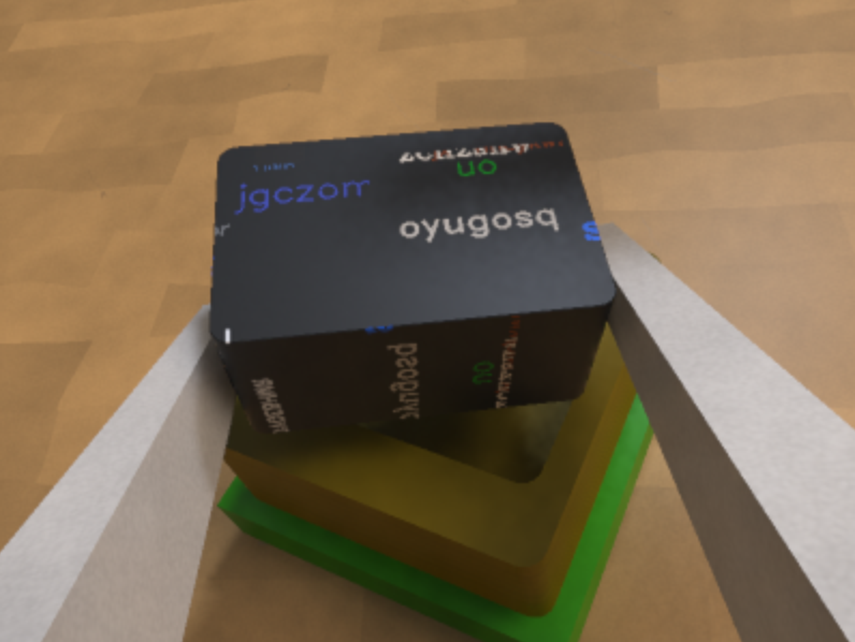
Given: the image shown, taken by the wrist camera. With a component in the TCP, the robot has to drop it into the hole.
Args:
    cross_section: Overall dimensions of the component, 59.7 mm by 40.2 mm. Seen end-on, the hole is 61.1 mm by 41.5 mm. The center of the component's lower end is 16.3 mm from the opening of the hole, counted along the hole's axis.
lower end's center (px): (410, 323)
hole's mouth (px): (434, 353)
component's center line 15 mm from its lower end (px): (407, 273)
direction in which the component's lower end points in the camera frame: [-0.01, 0.56, 0.83]
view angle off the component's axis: 34.7°
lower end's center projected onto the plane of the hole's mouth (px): (425, 370)
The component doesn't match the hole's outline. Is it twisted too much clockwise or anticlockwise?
anticlockwise
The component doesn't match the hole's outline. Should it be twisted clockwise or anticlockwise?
clockwise
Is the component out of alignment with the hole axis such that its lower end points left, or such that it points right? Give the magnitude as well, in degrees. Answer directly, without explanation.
8.8° left
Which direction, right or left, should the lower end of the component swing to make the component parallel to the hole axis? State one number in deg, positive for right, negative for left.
8.8
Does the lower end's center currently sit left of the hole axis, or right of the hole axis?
left
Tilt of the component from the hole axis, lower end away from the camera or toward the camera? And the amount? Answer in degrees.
4.8° away
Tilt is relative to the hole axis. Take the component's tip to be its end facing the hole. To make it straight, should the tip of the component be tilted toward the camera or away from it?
The tip should be tilted 4.8° toward the camera.
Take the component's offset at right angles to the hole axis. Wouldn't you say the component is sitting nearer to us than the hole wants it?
Yes
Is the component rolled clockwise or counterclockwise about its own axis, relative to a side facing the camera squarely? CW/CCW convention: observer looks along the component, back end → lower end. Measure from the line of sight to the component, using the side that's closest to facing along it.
counterclockwise
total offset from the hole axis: 4.4 mm
